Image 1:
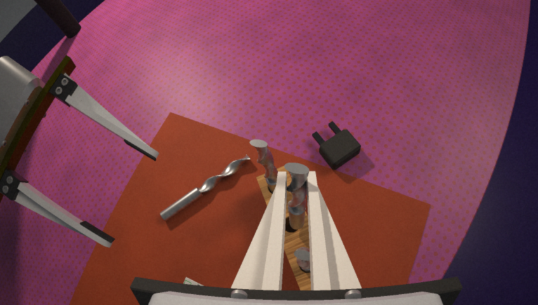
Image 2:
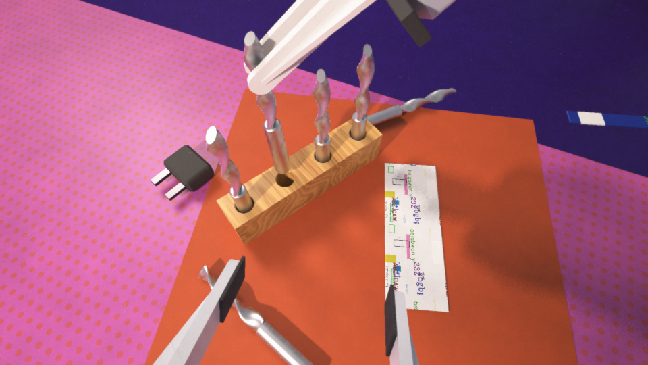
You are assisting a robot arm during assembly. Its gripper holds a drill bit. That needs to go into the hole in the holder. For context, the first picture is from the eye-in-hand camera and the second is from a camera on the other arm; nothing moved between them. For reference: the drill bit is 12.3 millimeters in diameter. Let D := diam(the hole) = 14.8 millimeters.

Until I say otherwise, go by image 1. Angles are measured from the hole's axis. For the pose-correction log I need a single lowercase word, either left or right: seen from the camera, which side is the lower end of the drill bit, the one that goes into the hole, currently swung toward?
left
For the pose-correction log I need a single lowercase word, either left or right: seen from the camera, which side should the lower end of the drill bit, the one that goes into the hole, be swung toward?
right
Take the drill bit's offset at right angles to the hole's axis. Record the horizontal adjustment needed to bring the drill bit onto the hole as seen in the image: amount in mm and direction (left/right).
5.3 mm left
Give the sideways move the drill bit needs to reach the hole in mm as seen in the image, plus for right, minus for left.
-5.3 mm
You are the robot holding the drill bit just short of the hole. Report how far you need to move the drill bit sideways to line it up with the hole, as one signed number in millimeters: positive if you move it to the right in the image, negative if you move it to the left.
-5.3 mm
